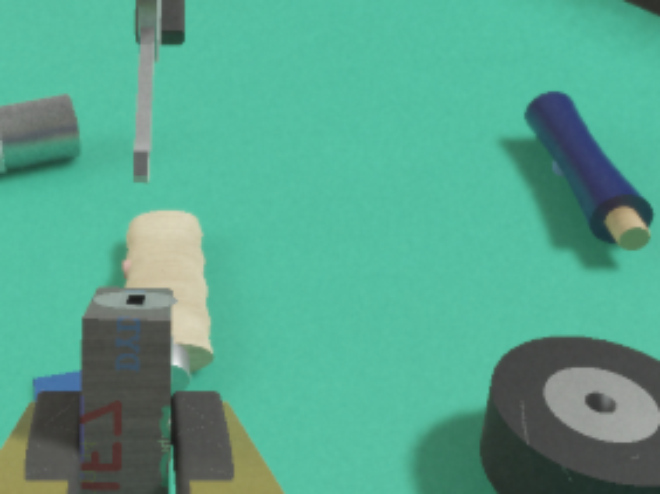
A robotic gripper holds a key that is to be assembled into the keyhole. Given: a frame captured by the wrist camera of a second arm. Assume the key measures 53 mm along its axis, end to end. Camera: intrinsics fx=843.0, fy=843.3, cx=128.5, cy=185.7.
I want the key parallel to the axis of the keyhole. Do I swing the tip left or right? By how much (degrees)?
Right, 2.0°
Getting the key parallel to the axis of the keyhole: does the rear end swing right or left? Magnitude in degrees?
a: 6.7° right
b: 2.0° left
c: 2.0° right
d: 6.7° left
b
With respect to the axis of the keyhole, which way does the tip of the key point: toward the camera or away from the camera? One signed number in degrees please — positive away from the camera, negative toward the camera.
-35.8
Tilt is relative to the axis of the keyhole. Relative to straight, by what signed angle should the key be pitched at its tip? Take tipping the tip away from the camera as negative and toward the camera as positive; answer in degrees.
-35.8°
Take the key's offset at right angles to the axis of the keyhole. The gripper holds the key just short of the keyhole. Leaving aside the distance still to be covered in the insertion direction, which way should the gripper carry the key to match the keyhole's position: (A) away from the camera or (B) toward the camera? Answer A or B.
B
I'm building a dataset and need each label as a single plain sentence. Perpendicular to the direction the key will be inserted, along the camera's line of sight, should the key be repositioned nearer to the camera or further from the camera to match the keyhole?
It should be repositioned nearer to the camera.
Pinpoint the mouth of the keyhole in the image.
(135, 300)
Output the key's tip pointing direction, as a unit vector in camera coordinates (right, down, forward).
[-0.05, 0.85, -0.53]
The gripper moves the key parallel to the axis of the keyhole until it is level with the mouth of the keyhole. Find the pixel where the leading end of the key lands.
(139, 295)
